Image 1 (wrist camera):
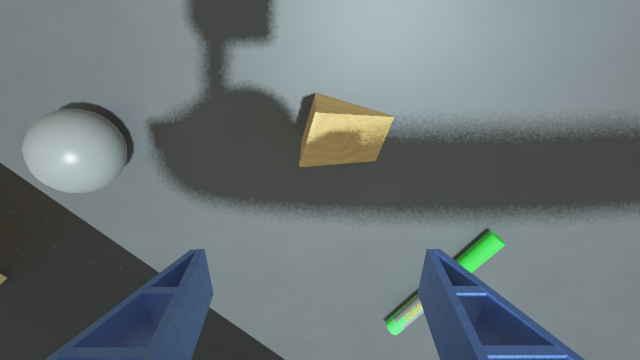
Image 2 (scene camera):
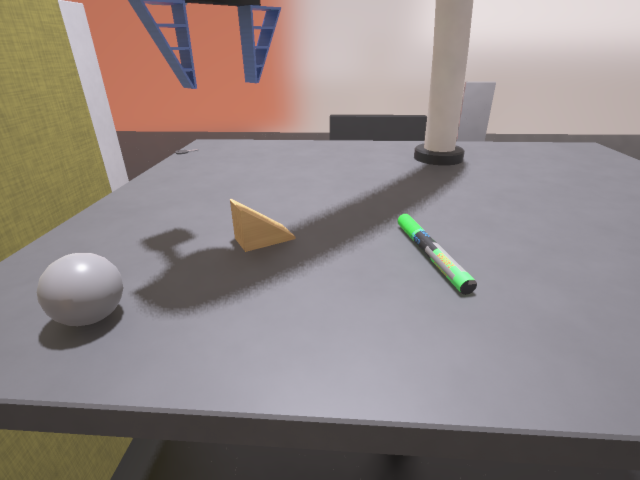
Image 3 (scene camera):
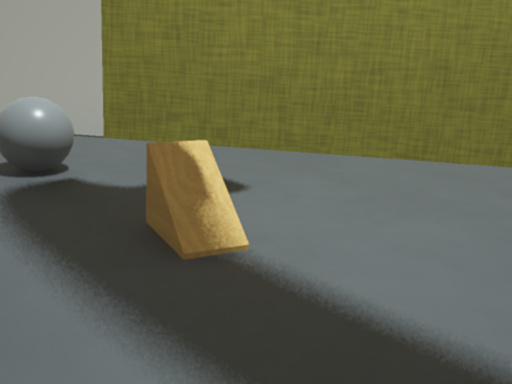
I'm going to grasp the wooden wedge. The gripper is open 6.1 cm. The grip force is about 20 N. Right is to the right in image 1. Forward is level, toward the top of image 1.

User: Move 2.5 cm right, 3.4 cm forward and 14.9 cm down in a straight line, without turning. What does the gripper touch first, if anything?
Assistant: Nothing
